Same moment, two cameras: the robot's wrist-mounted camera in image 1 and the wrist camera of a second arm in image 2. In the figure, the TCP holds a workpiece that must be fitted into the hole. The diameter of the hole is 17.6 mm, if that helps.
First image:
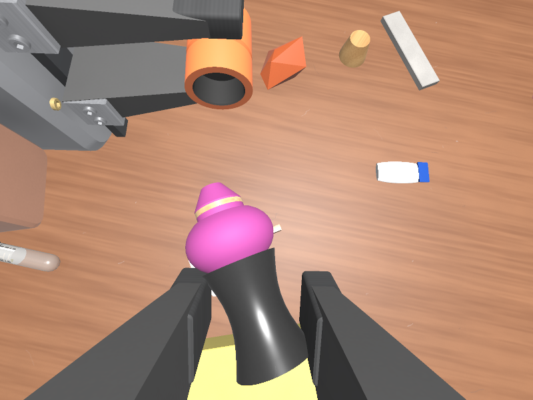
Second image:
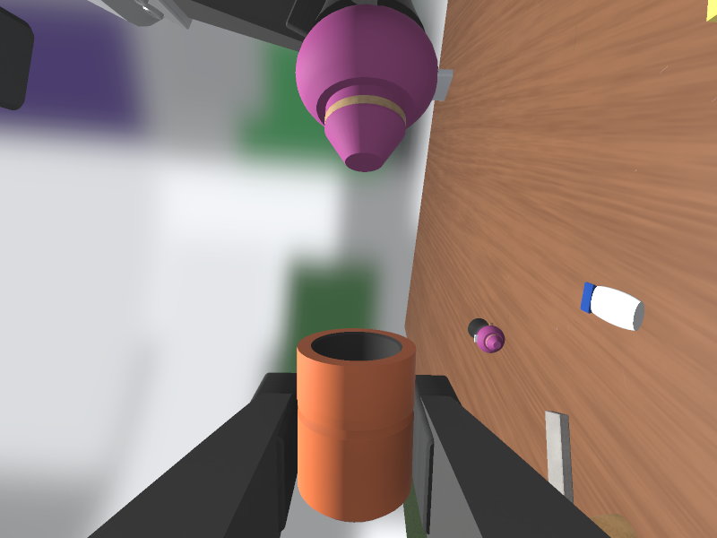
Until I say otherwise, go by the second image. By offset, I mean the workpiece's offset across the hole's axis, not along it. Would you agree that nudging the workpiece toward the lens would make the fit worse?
Yes
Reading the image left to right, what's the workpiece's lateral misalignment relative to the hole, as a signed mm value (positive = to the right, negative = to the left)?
+0.9 mm
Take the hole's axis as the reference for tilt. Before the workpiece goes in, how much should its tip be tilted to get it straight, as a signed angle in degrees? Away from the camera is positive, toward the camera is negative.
+20°
